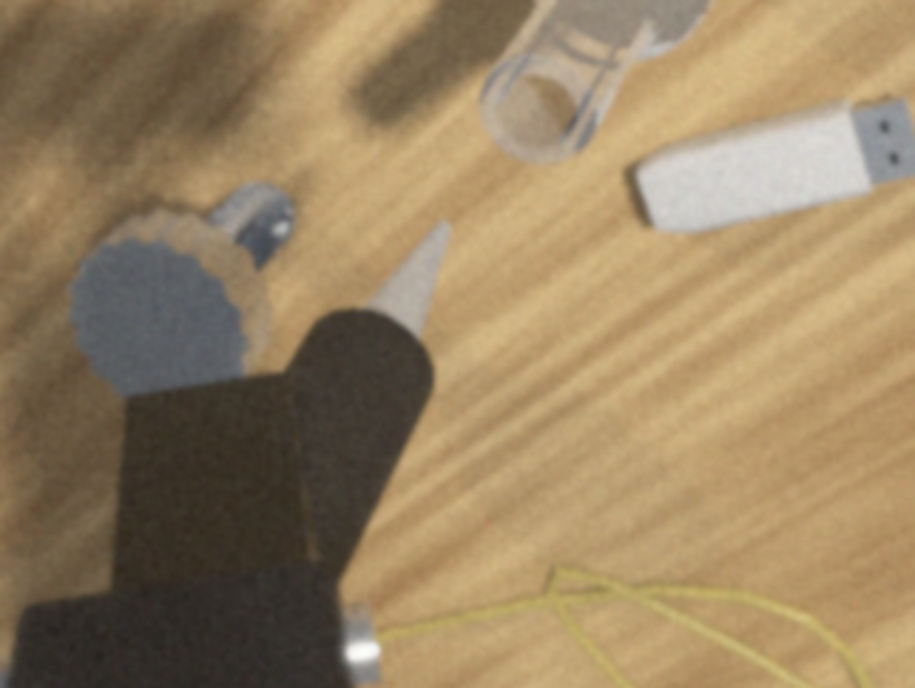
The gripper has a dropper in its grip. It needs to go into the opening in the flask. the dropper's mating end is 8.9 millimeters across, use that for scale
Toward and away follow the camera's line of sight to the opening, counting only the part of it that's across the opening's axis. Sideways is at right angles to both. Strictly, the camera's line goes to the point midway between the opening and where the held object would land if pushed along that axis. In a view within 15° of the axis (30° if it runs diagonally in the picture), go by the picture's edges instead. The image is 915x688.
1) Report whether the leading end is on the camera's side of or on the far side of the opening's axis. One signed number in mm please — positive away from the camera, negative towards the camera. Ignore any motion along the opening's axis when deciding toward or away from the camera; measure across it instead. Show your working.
Leading end at x=443, y=227, opening at x=536, y=112
Gap along the axis ≈ 10.0 mm
Pushed straight in, it lands at x=468, y=189
Its miss has a component of 101.0 px away from the camera
Scale that way ≈ 7.21 px/mm
Offset = 101.0 / 7.21 = 14.0 mm
Answer: 14.0
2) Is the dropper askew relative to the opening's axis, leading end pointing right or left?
Left
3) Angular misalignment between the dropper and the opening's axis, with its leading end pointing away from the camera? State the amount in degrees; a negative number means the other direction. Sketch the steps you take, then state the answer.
Leading end at x=443, y=227
30 mm back along its center line: x=362, y=374
If it were straight, that would be at x=356, y=363
The difference has a component of 6.6 px away from the camera
At about 7.26 px/mm, that's 6.6 / 7.26 = 0.9 mm
Its rear end leans asin(0.9 / 30) = 2° that way, so its leading end points towards the camera
Answer: -2
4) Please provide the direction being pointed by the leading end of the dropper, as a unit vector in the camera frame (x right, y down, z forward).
[0.41, -0.55, 0.73]
